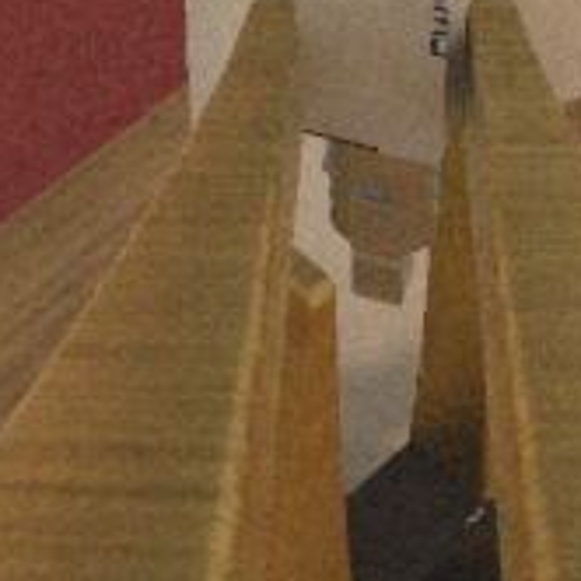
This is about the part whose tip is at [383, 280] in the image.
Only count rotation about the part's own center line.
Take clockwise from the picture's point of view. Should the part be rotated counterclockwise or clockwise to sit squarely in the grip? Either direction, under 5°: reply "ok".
counterclockwise
